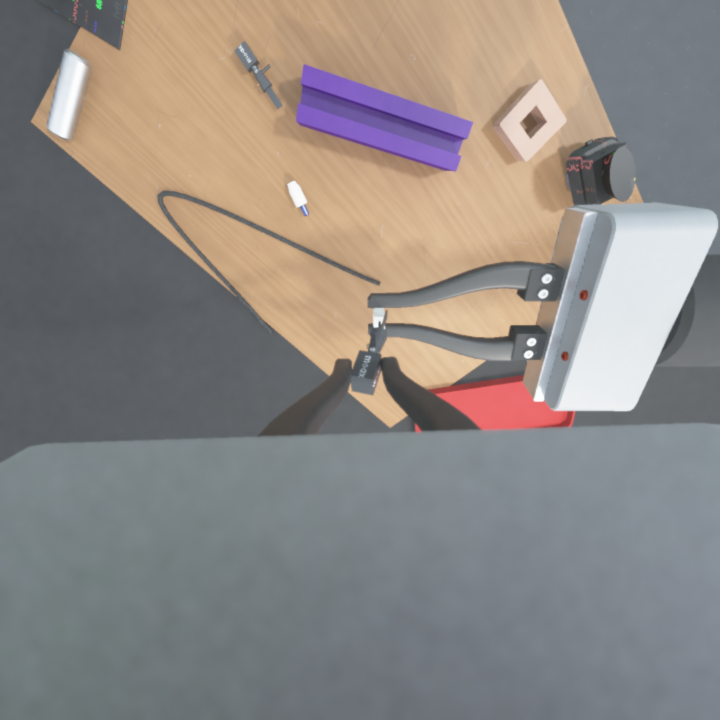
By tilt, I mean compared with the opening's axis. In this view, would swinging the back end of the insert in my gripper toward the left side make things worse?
Yes
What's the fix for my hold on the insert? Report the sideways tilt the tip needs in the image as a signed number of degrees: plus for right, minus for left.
-17°
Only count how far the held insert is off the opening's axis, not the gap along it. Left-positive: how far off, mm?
-5 mm
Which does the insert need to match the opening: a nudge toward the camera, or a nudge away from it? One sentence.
It needs a nudge away from the camera.
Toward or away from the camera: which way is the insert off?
Toward the camera
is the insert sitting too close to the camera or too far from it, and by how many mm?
too close to the camera, 7 mm
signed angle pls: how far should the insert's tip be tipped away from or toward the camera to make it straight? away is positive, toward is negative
+17°
